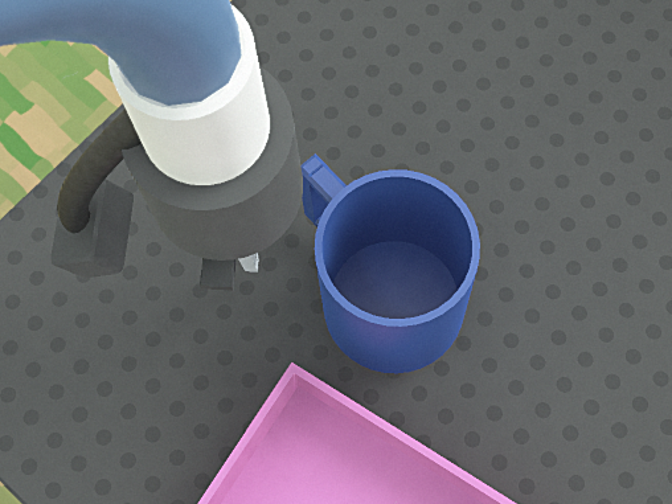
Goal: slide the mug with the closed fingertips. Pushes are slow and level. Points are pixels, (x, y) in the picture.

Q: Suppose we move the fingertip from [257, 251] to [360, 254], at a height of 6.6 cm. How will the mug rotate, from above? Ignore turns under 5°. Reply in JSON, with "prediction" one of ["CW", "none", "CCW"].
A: {"prediction": "none"}
